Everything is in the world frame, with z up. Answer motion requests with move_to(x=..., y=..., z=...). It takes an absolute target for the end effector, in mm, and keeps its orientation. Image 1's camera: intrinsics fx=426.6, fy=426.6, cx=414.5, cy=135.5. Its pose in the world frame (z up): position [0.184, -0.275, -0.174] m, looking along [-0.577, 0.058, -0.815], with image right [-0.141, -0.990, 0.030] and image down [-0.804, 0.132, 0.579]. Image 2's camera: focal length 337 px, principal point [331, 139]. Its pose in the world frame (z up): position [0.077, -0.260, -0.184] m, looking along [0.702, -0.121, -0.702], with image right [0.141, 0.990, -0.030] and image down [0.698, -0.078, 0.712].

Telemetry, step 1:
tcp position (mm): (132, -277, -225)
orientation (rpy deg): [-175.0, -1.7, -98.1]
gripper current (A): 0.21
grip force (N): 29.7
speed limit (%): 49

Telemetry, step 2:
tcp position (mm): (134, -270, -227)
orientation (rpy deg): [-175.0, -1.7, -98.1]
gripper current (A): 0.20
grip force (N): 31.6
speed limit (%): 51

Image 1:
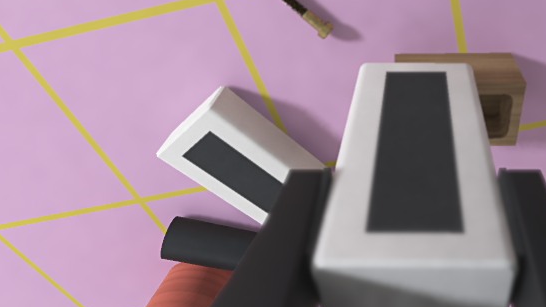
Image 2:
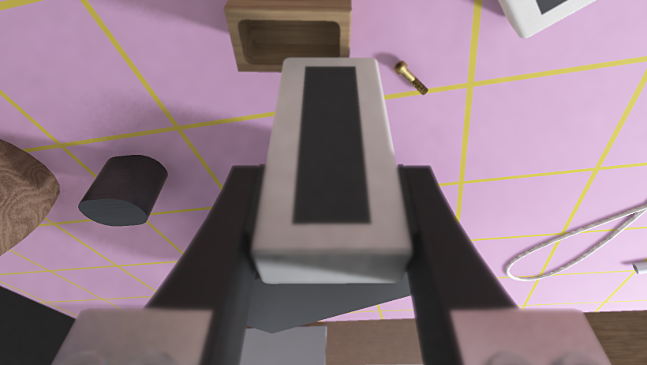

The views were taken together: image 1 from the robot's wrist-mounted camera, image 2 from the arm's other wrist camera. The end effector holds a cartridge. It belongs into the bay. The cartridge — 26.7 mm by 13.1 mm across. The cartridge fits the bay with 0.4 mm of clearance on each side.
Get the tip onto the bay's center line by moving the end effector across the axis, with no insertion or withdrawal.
move_to(x=123, y=-280, z=-227)
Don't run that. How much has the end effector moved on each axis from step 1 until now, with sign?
(2, 7, -2)
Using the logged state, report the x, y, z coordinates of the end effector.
(134, -270, -227)
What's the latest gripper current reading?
0.20 A
